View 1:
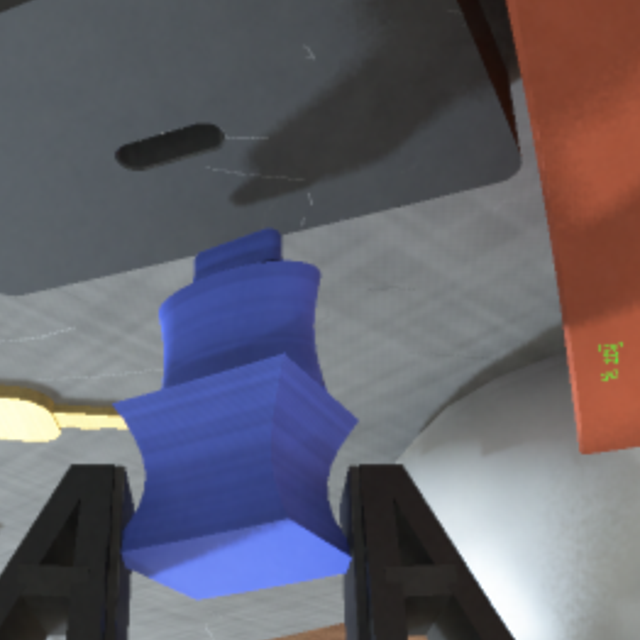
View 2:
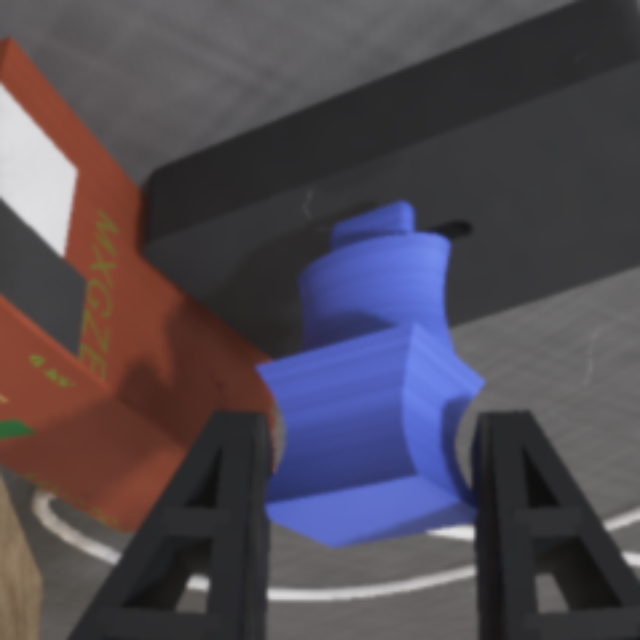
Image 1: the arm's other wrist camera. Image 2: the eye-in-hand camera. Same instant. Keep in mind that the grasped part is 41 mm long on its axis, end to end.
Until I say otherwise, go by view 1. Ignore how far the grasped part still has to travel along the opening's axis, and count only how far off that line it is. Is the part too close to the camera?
No.
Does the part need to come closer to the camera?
Yes.
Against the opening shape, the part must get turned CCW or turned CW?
CW
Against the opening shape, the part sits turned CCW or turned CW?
CCW
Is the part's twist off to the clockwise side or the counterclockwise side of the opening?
counterclockwise
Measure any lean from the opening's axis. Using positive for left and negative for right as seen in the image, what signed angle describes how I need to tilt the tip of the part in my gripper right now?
-4°
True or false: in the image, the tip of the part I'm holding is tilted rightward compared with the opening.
False
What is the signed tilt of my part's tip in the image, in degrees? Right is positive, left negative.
-4°
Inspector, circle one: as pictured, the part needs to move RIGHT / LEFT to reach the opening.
Left
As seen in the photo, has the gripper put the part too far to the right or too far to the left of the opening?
It has put it too far to the right.
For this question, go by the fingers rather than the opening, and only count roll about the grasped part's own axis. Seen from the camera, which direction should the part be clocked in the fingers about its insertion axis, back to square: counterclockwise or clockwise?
clockwise
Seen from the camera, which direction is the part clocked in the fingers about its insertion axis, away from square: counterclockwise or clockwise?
counterclockwise
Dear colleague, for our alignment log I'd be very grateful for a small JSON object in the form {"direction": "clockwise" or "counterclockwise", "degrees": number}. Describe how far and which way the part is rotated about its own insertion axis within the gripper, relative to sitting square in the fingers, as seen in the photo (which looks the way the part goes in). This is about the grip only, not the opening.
{"direction": "counterclockwise", "degrees": 31}
